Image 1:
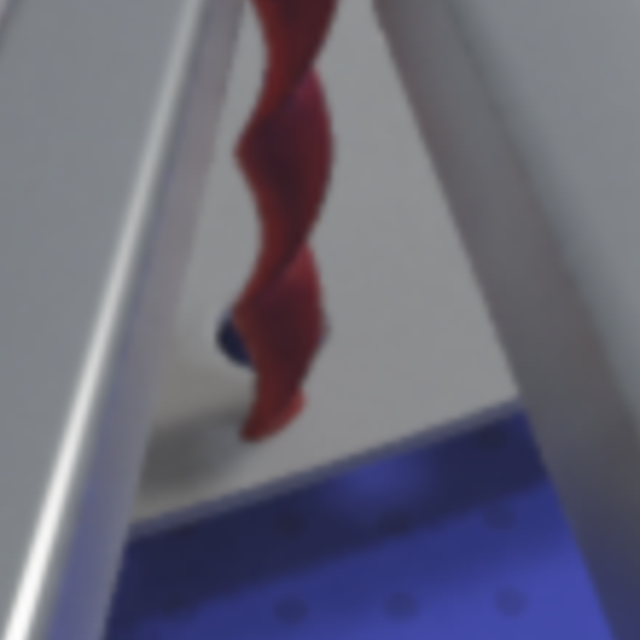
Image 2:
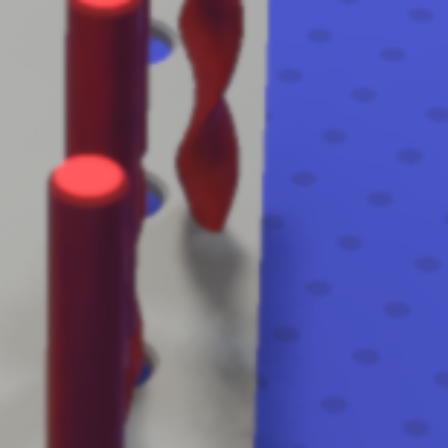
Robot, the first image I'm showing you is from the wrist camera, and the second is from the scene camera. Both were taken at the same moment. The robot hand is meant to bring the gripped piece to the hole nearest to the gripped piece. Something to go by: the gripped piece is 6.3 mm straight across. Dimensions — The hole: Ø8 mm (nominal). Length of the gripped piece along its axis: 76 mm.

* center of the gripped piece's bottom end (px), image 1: (272, 416)
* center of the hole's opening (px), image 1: (268, 328)
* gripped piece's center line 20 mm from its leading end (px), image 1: (280, 230)
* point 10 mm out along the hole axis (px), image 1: (272, 239)
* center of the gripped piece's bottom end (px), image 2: (205, 214)
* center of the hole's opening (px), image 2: (121, 193)
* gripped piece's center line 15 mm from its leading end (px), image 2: (209, 82)
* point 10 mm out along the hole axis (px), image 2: (123, 106)
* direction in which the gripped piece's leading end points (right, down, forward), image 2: [0.00, 0.88, 0.48]
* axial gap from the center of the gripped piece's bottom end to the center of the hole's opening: 0 mm
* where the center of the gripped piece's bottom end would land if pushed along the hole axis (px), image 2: (205, 216)
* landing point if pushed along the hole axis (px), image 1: (272, 417)

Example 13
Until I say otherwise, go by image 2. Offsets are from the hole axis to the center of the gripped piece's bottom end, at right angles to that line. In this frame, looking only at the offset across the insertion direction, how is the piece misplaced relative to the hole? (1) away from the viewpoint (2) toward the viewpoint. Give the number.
2

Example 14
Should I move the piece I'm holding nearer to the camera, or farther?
I should move it farther.

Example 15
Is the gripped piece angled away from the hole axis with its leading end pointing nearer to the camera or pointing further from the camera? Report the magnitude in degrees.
0 degrees
